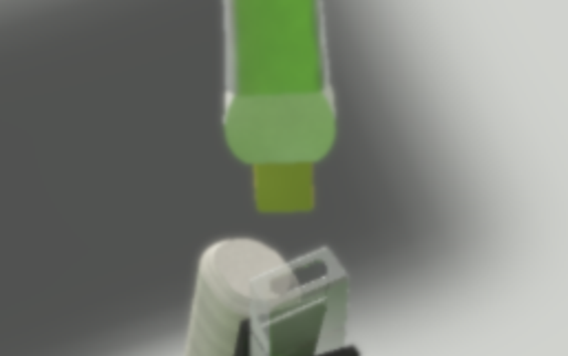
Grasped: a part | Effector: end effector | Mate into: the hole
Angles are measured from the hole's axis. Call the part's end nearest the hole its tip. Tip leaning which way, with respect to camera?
Toward the camera.

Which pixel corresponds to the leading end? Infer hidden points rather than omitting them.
(285, 208)

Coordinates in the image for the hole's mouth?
(299, 277)

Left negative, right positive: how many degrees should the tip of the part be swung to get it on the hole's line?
-3°

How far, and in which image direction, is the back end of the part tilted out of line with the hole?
3° to the left

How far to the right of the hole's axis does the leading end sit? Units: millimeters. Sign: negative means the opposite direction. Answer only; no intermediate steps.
-2

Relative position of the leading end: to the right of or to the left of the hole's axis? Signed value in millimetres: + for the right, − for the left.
-2

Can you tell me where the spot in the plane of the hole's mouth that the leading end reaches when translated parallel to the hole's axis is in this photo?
(284, 256)

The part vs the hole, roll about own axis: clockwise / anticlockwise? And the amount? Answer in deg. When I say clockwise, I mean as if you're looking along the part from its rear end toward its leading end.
27 deg clockwise

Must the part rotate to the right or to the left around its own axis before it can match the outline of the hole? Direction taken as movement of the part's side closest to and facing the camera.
Right

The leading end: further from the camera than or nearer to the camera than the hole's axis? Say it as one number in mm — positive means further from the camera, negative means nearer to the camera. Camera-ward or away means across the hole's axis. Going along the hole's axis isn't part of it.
3

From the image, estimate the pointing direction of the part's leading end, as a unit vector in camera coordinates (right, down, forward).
[0.09, 0.73, 0.68]

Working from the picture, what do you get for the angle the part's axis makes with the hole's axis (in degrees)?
6
